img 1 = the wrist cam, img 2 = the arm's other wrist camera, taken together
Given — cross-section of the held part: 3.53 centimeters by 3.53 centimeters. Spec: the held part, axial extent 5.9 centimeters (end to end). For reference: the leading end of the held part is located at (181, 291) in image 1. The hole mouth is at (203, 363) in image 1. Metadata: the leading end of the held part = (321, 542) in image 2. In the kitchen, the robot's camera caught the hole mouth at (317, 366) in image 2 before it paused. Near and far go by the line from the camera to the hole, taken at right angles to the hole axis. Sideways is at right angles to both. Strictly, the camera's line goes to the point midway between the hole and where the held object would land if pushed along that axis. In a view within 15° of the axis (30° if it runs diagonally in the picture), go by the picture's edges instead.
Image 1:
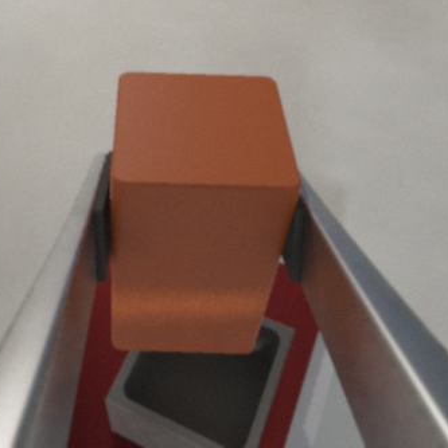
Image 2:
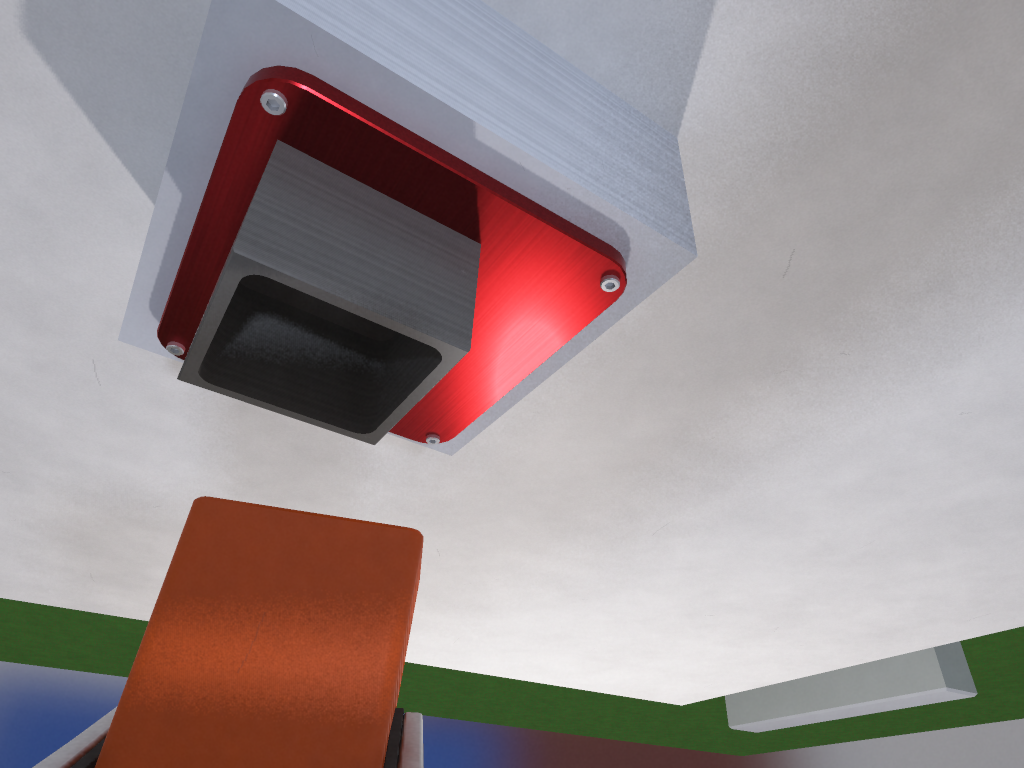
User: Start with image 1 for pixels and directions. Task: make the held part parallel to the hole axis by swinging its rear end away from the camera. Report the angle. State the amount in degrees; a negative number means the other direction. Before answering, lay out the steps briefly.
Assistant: Tip at (181, 291)
50 mm back along its center line: (197, 156)
If it were straight, that would be at (184, 176)
The difference has a component of 21.9 px away from the camera
At about 3.71 px/mm, that's 21.9 / 3.71 = 5.9 mm
Its rear end leans asin(5.9 / 50) = 7° that way, so its tip points towards the camera
So: -7

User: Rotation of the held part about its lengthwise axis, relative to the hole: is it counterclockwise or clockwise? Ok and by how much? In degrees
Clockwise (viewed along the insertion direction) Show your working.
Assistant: Across its tip, its midline runs from (117, 289) to (244, 293)
Matched to the hole, that would run from (124, 267) to (241, 316)
So it's rolled about 25° counterclockwise
So: 25 degrees counterclockwise

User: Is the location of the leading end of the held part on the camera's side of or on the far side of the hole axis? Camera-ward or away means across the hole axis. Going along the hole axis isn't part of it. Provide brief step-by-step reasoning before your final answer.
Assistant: Image 1: tip at (181, 291), hole at (203, 363)
Image 2: tip at (321, 542), hole at (317, 366)
Let g be the gap along the axis, d the offset away from image 1's camera, and s the offset to the right in image 1
s ≈ -7.7 mm
In image 1 it looks 17.0 mm out along the axis: 0.36 g + 0.93 d + 0.05 s = 17.0
In image 2 it looks 29.6 mm out along the axis: 0.82 g + 0.56 d + 0.07 s = 29.6
Solving: g = 32.6 mm, d = 6.1 mm
So: far side

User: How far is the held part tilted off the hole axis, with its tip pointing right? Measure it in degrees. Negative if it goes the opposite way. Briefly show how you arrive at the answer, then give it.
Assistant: Tip at (181, 291)
50 mm back along its center line: (197, 156)
If it were straight, that would be at (184, 176)
The difference has a component of 11.1 px right
At about 4.79 px/mm, that's 11.1 / 4.79 = 2.3 mm
Its rear end leans asin(2.3 / 50) = 3° that way, so its tip points left
So: -3
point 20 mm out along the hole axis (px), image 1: (206, 335)
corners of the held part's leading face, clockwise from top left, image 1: (120, 238), (238, 242), (252, 352), (113, 348)
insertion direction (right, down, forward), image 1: [0.03, 0.68, 0.74]
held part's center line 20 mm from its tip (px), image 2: (289, 664)
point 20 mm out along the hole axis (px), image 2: (293, 456)
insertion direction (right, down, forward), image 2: [0.04, -0.81, 0.58]
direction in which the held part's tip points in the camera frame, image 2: [0.11, -0.86, 0.49]
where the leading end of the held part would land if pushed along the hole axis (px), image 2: (355, 390)
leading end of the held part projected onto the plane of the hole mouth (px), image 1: (179, 341)
